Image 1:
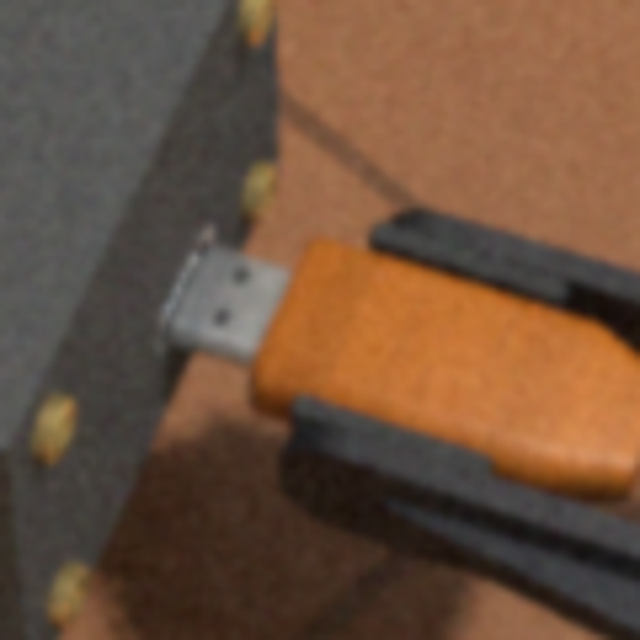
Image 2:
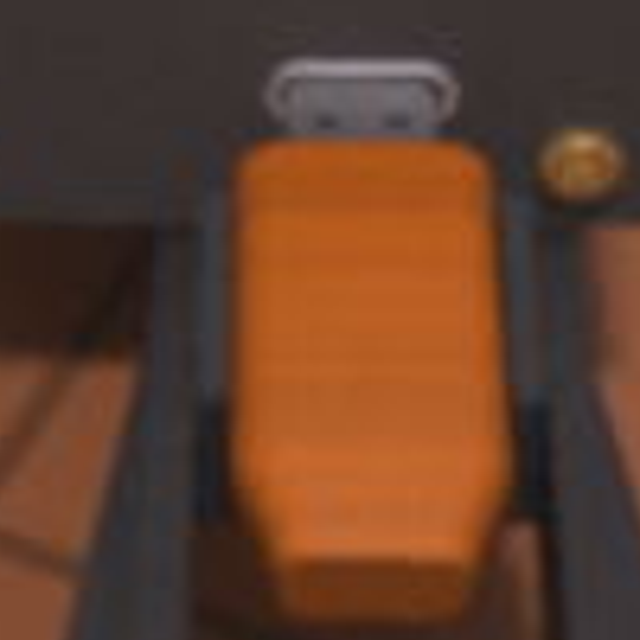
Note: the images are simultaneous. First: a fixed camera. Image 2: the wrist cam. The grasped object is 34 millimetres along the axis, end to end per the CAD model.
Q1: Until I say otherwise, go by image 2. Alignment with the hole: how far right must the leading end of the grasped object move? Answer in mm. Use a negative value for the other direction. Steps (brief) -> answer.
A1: Tip at (359, 96), hole at (361, 94)
Gap along the axis ≈ 0.2 mm
Pushed straight in, it lands at (359, 94)
Its miss has a component of 2.2 px left
Scale that way ≈ 18.36 px/mm
Offset = 2.2 / 18.36 = 0.1 mm
Answer: 0.1
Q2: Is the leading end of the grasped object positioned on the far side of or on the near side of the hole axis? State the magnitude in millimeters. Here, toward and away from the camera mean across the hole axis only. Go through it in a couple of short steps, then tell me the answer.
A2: Image 2: tip at (359, 96), hole at (361, 94)
Image 1: tip at (187, 292), hole at (185, 290)
Let g be the gap along the axis, d the offset away from image 2's camera, and s the offset to the right in image 2
s ≈ -0.1 mm
In image 2 it looks 0.1 mm out along the axis: 0.67 g + 0.75 d = 0.1
In image 1 it looks 0.1 mm out along the axis: 0.98 g + 0.19 d + 0.1 s = 0.1
Solving: g = 0.1 mm, d = 0.0 mm
Answer: 0.0 mm
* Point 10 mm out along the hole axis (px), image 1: (320, 334)
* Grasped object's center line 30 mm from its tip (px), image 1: (597, 425)
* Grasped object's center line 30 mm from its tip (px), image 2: (371, 525)
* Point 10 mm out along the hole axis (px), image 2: (365, 223)
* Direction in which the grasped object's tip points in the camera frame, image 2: [0.01, -0.64, 0.77]
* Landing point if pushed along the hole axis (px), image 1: (185, 291)
